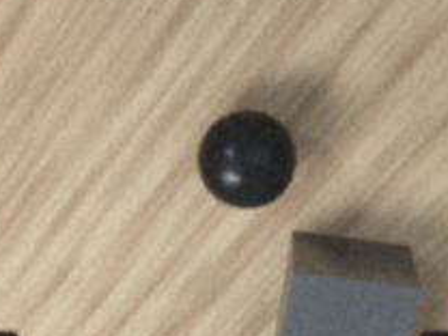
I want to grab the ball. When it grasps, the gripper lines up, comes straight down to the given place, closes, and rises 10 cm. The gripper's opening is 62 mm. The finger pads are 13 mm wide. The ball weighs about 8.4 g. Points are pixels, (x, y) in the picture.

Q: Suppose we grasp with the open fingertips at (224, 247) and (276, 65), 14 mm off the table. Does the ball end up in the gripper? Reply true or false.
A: true
